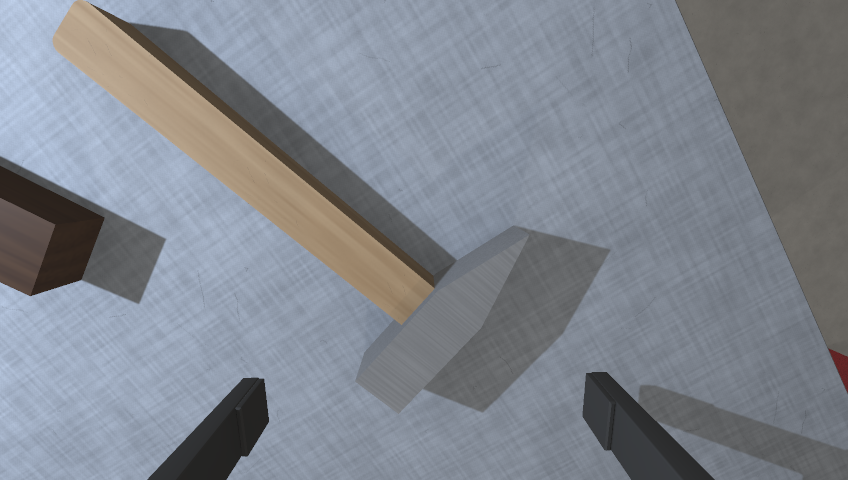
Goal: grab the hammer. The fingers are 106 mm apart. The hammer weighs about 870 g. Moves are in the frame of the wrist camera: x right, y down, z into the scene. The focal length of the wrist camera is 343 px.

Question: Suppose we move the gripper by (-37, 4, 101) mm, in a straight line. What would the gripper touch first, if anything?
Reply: The hammer

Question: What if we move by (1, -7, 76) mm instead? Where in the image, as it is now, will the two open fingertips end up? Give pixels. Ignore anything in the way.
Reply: (331, 323) and (521, 320)

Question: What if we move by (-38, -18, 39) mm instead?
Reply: (221, 319) and (457, 315)
